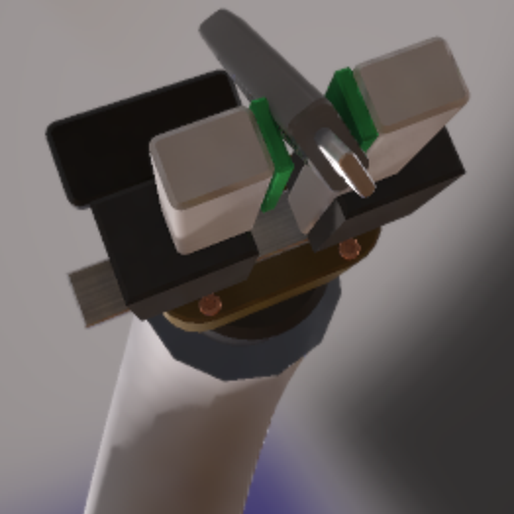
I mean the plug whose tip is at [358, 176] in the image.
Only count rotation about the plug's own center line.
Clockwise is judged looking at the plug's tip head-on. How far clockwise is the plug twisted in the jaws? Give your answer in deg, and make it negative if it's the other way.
-19
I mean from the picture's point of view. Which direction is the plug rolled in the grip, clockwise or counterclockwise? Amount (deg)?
Counterclockwise, 19°
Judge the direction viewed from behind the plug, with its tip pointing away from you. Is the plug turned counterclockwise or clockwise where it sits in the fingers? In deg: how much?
Clockwise, 19°
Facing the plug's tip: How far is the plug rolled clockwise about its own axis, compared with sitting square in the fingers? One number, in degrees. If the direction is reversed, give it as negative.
-19
